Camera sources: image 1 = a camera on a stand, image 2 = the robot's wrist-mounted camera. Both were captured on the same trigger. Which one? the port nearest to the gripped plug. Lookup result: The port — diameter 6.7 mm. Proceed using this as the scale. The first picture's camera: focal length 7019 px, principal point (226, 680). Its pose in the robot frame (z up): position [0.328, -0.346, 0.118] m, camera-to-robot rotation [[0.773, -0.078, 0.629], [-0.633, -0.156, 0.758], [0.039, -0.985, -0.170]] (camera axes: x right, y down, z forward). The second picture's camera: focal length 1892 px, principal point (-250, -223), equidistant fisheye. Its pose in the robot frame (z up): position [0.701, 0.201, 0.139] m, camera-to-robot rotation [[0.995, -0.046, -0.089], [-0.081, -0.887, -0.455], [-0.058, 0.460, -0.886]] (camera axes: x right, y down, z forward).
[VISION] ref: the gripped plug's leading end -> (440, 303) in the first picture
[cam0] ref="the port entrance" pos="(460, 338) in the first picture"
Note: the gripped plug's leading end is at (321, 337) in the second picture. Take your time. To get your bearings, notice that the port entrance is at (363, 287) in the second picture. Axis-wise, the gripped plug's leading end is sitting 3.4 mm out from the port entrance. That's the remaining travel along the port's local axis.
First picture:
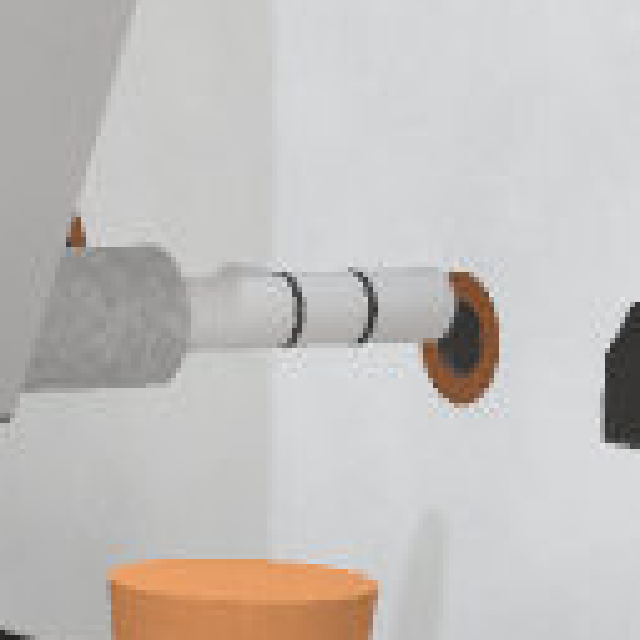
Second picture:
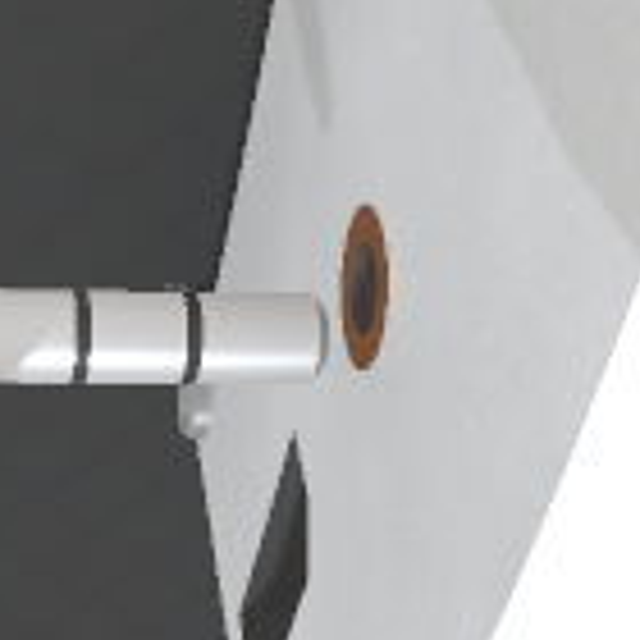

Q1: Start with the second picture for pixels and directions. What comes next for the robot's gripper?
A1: Shift the gripped plug 3.5 mm toward the top of the picture and 1.3 mm away from the viewer. Then guide it straight in.
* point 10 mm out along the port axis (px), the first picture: (366, 342)
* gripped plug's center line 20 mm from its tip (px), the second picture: (32, 336)
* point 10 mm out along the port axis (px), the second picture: (225, 287)
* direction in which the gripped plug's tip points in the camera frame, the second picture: [1.00, 0.04, -0.05]
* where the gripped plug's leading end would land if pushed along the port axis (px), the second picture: (368, 337)
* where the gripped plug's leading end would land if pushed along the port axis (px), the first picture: (472, 302)
